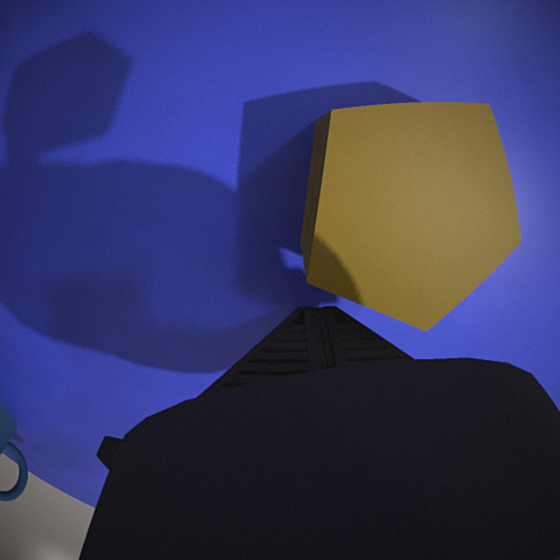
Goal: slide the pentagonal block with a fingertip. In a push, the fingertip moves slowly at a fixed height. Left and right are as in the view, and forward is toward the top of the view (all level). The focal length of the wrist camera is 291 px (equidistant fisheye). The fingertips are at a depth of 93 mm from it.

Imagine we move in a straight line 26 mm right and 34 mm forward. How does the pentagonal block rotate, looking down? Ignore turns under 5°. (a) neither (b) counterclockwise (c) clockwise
b

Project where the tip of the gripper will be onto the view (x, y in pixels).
(410, 224)

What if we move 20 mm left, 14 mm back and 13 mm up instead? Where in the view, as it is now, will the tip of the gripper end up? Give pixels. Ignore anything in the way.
(255, 381)
